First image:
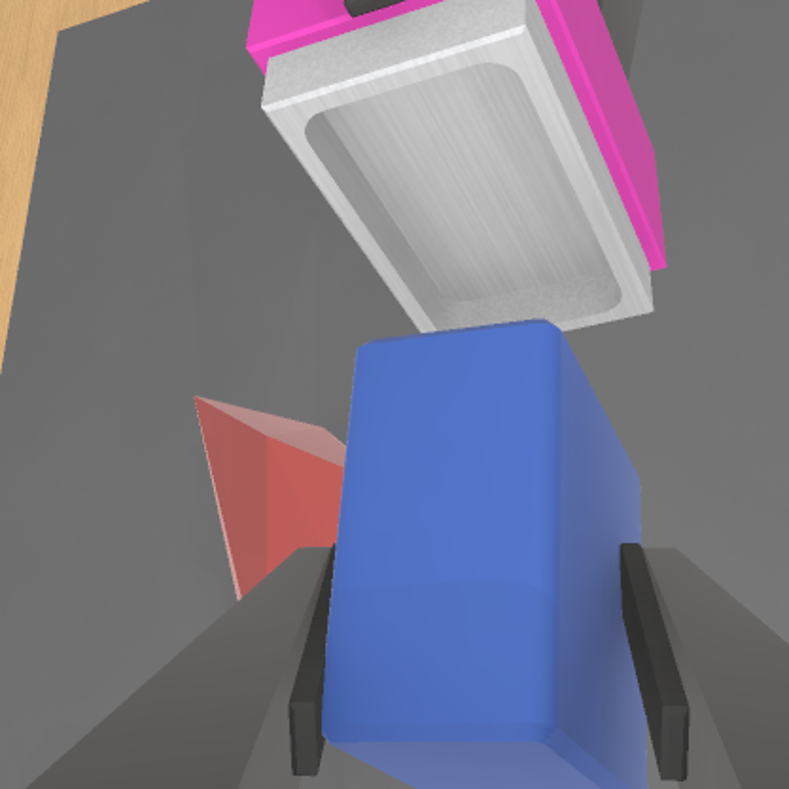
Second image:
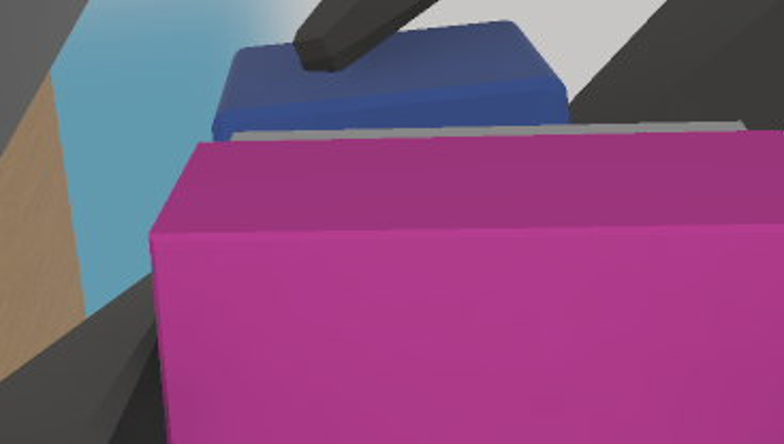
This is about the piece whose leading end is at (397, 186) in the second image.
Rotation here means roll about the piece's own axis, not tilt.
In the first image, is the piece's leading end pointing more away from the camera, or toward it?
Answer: away

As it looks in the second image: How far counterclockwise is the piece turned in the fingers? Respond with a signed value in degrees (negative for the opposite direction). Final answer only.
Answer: -18
